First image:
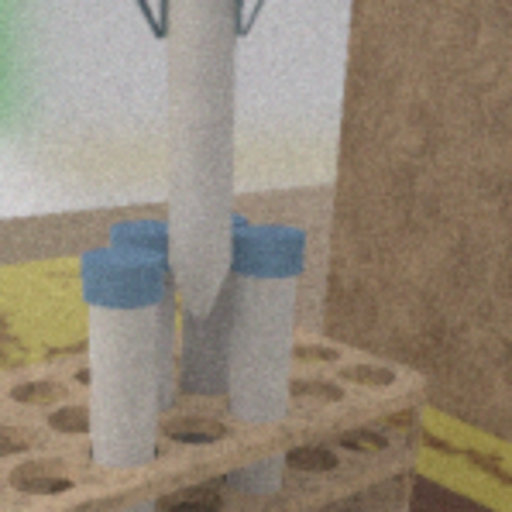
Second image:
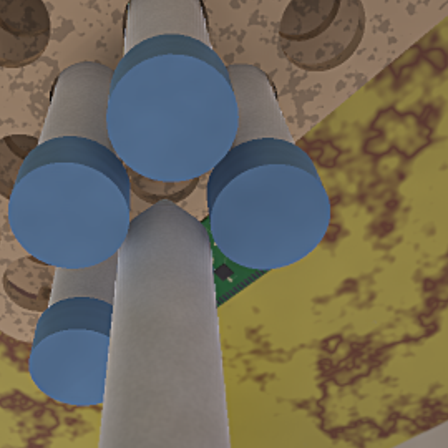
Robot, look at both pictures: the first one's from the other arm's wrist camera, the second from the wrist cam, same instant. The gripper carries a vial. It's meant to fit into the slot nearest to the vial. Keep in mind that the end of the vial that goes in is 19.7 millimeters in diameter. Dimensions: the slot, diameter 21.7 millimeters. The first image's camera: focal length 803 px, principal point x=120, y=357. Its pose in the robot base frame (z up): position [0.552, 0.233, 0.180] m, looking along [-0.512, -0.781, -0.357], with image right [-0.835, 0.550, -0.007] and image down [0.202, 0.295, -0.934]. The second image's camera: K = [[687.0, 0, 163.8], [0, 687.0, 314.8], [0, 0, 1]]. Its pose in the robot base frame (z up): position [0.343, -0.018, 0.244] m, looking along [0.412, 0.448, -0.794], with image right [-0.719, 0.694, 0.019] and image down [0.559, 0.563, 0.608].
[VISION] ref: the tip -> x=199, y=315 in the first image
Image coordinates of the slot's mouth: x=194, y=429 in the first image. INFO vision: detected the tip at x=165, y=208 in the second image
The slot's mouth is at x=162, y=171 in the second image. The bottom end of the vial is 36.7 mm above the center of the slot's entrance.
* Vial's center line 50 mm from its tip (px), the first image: x=200, y=157
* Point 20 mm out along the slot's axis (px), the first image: x=196, y=372
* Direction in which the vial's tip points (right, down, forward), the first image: [0.03, 0.94, 0.35]
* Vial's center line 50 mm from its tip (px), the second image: x=164, y=343
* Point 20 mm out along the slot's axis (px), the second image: x=164, y=205
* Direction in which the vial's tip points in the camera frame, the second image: [0.00, -0.61, 0.80]
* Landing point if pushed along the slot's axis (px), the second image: x=162, y=144
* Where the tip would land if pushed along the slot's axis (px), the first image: x=196, y=418
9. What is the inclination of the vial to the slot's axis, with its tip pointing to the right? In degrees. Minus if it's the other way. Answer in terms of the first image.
+1
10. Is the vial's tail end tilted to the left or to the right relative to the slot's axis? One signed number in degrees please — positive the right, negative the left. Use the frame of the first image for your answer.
-1
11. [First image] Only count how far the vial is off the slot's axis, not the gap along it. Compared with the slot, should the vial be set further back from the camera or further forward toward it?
Further forward
